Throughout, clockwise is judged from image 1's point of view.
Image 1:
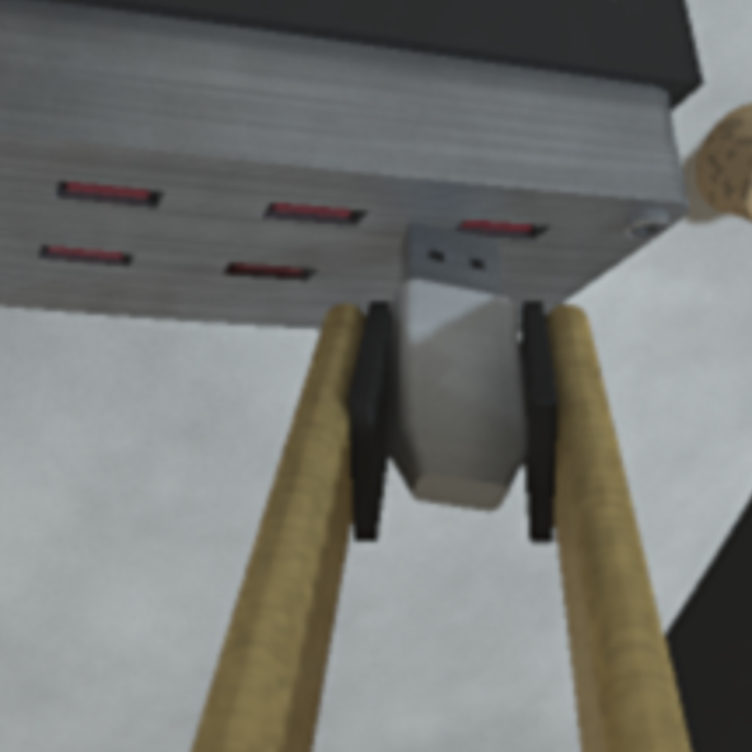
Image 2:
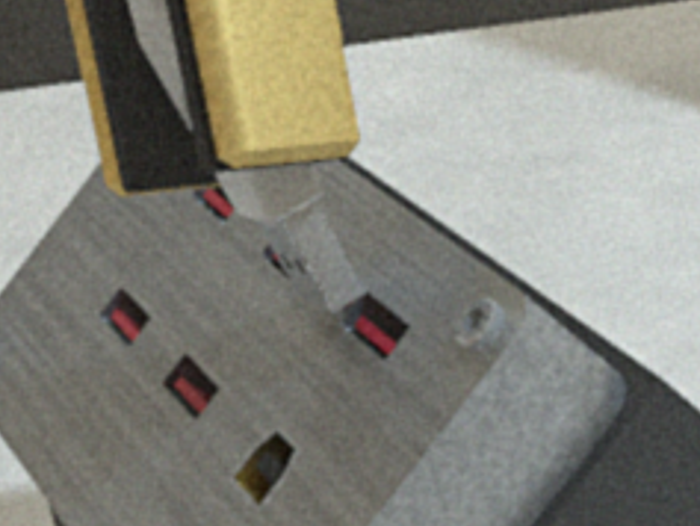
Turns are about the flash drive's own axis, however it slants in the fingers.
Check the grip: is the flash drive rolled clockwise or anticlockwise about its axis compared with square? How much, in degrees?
18° clockwise

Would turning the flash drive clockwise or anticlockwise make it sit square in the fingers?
anticlockwise
